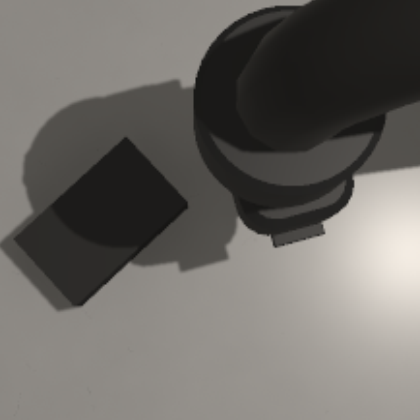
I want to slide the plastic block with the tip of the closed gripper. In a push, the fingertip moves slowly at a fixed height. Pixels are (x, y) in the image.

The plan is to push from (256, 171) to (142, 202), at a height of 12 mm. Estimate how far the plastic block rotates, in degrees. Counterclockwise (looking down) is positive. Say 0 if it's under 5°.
0
